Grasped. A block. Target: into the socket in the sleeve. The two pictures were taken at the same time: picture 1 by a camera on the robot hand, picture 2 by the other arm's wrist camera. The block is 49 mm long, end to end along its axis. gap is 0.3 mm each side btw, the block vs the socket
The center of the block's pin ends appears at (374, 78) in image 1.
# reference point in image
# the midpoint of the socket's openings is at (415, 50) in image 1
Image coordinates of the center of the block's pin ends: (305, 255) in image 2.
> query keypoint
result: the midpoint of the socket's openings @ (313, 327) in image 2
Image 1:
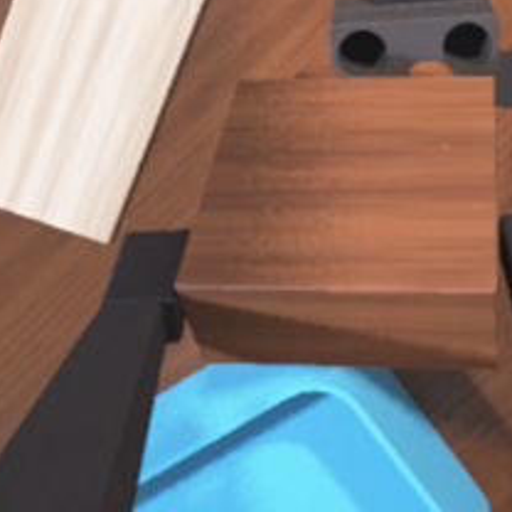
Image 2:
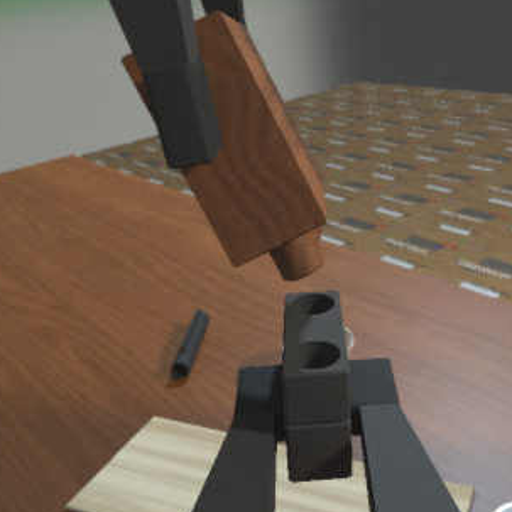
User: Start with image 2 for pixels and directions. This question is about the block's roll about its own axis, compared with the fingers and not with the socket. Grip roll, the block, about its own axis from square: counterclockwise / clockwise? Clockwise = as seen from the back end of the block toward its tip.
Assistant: Counterclockwise

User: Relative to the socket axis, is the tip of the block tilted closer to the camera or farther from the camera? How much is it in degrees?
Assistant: Closer, 8°

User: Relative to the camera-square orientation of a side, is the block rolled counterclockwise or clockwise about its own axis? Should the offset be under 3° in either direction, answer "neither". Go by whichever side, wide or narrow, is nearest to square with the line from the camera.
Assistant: Clockwise

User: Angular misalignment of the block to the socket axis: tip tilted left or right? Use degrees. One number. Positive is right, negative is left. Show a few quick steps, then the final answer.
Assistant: Tip at (305, 255)
30 mm back along its center line: (237, 125)
If it were straight, that would be at (298, 112)
The difference has a component of 62.6 px left
At about 5.13 px/mm, that's 62.6 / 5.13 = 12.2 mm
Its back end leans asin(12.2 / 30) = 24° that way, so its tip points right
Answer: 24

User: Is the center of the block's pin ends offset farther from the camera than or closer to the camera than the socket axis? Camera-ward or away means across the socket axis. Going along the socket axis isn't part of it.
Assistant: Farther

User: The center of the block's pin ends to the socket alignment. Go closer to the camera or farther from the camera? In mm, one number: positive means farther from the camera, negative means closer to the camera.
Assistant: -7.7

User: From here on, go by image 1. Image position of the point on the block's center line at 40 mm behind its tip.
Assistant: (348, 274)

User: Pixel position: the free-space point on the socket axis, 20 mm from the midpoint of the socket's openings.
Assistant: (419, 85)

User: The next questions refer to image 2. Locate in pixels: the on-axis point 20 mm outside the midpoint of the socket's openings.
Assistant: (309, 234)

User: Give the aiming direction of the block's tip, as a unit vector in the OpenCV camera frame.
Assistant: [0.44, 0.88, 0.17]

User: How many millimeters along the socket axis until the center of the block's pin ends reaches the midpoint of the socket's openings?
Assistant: 12.3 mm

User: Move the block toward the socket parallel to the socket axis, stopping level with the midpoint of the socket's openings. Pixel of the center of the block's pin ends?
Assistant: (308, 309)

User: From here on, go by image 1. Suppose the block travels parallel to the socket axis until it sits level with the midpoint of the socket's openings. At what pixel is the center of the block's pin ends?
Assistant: (375, 57)

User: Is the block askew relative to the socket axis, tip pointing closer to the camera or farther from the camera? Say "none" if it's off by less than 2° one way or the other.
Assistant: Closer

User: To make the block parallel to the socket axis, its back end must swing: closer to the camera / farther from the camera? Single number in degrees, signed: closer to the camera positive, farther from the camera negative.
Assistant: 24
